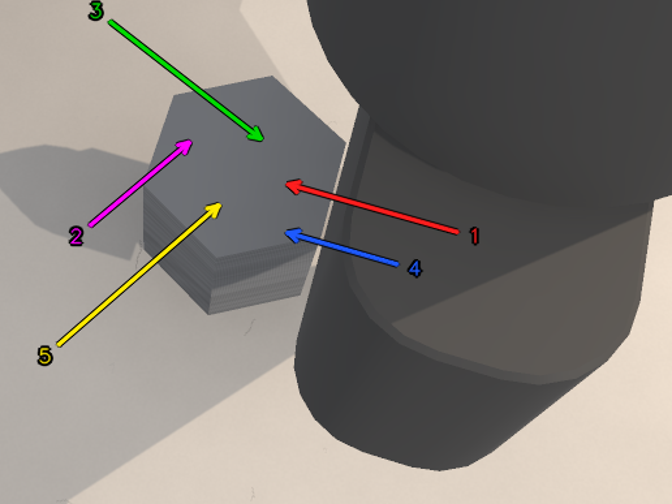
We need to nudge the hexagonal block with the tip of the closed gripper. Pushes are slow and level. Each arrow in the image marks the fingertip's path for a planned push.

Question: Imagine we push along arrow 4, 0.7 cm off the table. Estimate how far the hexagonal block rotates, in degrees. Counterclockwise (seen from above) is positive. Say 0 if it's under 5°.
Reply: 0
